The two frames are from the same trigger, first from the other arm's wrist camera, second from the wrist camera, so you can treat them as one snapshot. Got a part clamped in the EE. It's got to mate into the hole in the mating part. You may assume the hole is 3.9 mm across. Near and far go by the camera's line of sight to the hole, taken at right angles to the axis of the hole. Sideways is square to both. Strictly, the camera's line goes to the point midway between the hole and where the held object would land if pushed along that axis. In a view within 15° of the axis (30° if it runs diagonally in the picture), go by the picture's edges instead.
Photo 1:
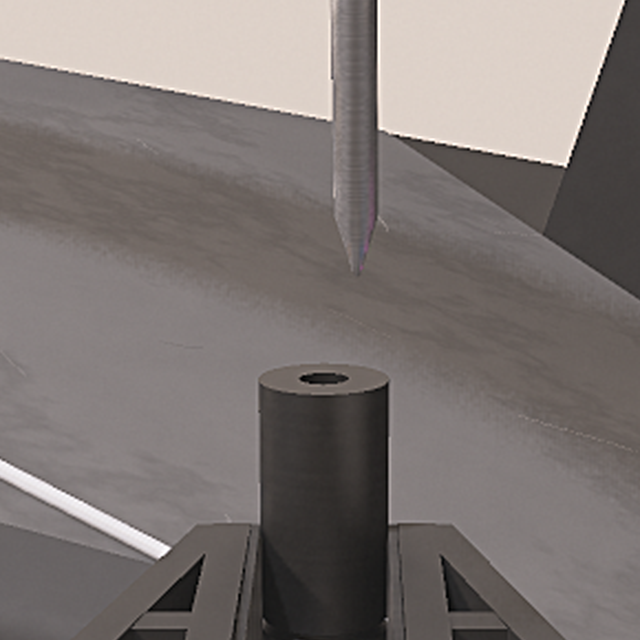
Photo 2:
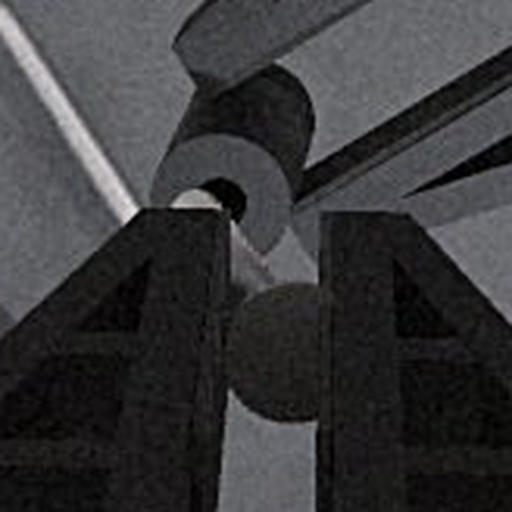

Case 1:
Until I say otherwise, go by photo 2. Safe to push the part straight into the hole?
Not yet. Tilt the part's rear end 9° to the left and 11° away from the viewer, pivoting on its tip. Move the part 2.1 mm to the right and 1.5 mm away from the viewer. Then guide it straight in.

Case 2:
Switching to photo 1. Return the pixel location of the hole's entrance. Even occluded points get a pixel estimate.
x=323, y=378

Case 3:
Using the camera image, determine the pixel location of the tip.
x=357, y=275

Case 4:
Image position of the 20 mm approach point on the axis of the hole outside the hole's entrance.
x=322, y=120

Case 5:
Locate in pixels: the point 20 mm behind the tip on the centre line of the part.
x=354, y=21

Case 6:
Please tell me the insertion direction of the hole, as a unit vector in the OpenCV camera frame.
[0.00, 0.94, 0.34]

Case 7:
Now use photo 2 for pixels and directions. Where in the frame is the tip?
x=188, y=203

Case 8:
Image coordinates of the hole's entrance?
x=220, y=203

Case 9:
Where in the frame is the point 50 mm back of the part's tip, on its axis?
x=282, y=337

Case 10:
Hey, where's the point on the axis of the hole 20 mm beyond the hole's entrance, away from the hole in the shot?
x=190, y=282

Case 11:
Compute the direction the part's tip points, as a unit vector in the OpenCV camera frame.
[-0.14, -0.16, 0.98]

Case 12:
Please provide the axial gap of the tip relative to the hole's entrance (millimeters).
8.2 mm

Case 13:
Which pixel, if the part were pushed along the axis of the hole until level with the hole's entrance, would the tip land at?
x=200, y=173

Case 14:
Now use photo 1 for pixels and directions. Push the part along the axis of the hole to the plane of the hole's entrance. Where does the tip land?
x=357, y=378
